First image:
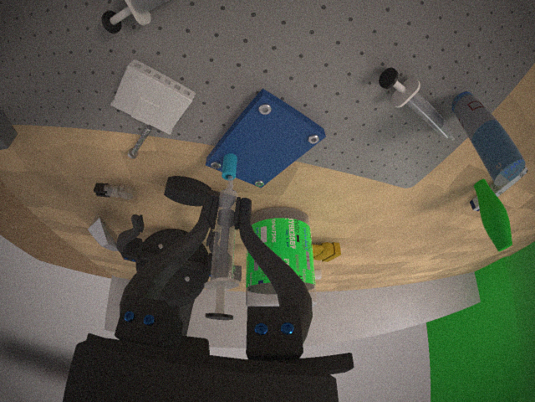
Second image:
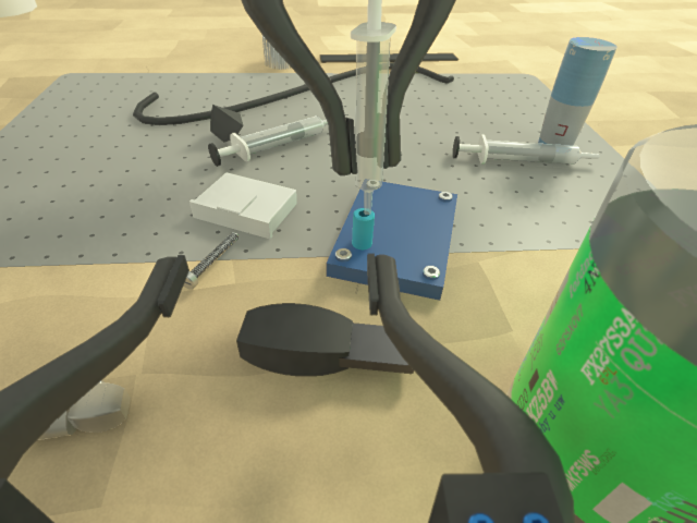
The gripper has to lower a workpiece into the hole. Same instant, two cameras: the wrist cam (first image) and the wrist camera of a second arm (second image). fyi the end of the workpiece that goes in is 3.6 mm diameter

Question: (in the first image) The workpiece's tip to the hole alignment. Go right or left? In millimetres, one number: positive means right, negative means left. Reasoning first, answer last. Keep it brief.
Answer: Tip at (230, 177), hole at (228, 176)
Gap along the axis ≈ 0.2 mm
Pushed straight in, it lands at (230, 176)
Its miss has a component of 2.3 px right
Scale that way ≈ 1.66 px/mm
Offset = 2.3 / 1.66 = 1.4 mm
Final answer: -1.4

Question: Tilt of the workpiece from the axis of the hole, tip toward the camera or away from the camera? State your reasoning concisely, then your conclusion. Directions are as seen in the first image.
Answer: If it were straight, the workpiece would be seen about 53° from end-on
It's seen about 49° from end-on
Its rear end leans 53 - 49 = 4° toward the camera, so its tip points away from the camera
Final answer: Away
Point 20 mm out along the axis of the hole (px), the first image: (225, 205)
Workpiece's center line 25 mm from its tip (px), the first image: (227, 212)
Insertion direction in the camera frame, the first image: [-0.01, -0.85, 0.53]
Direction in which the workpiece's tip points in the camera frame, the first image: [-0.01, -0.81, 0.58]
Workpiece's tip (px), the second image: (367, 212)
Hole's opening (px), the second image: (364, 213)
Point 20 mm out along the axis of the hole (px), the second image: (367, 169)
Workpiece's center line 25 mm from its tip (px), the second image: (369, 153)
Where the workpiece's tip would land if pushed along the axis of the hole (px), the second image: (367, 213)
